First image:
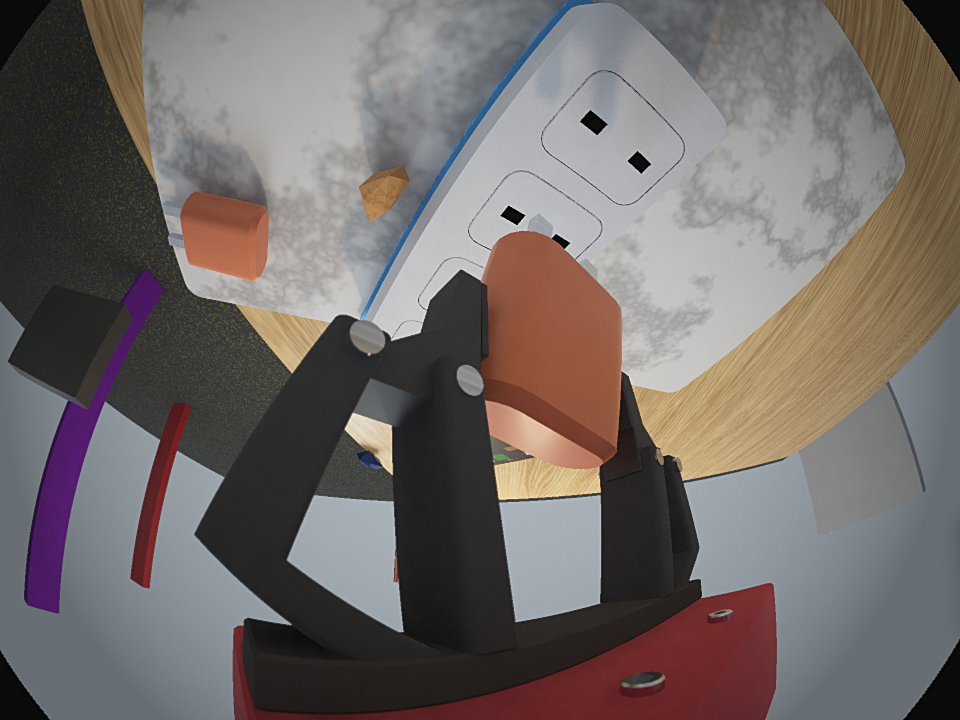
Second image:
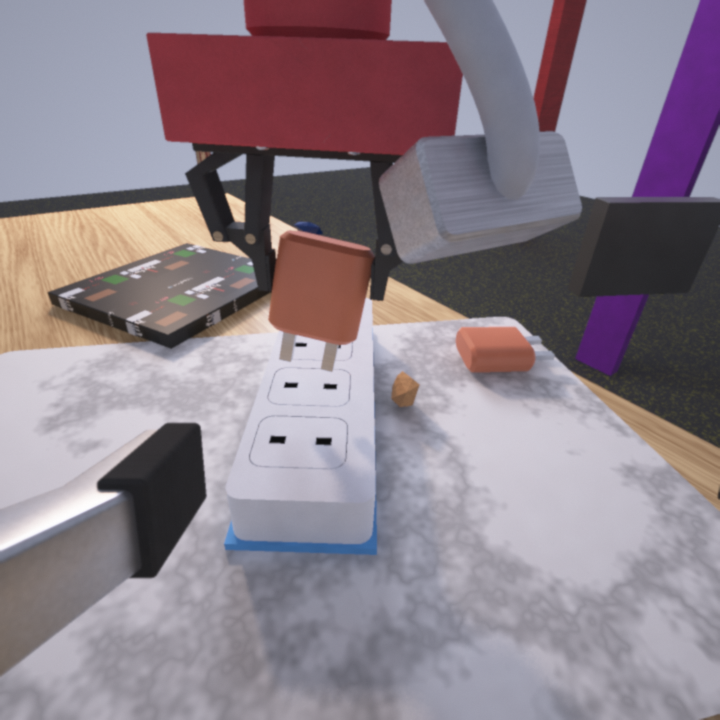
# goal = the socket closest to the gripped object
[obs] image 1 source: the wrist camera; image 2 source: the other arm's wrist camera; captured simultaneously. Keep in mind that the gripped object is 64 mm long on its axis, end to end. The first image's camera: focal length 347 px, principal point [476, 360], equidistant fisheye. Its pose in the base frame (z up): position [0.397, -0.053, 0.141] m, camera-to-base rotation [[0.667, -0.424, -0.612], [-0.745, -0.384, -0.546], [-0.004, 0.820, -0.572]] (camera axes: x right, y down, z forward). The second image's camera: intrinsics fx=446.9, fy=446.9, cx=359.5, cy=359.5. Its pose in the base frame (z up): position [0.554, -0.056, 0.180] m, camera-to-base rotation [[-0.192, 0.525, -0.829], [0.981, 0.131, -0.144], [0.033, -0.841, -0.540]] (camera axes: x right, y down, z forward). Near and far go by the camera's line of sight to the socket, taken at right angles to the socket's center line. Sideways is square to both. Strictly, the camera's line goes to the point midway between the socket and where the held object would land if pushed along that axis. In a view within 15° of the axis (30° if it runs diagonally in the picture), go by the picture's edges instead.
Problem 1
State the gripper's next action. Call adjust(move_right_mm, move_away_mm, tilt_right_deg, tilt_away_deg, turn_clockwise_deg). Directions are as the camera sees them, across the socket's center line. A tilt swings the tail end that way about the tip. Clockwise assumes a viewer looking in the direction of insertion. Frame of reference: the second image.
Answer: adjust(1.9, 9.8, -11, -9, -7)
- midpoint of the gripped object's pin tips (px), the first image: [565, 244]
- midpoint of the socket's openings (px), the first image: [536, 229]
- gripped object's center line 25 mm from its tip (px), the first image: [558, 301]
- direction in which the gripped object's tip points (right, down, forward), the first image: [0.25, -0.83, 0.50]
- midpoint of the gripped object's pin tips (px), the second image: [306, 365]
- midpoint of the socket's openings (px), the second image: [310, 385]
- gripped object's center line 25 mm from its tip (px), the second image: [314, 319]
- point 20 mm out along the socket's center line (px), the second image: [309, 355]
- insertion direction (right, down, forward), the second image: [-0.03, 0.84, 0.54]
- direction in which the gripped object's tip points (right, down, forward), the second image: [-0.21, 0.91, 0.37]
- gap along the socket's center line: 21 mm
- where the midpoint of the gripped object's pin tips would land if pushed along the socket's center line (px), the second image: [307, 396]
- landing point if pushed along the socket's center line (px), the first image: [555, 211]
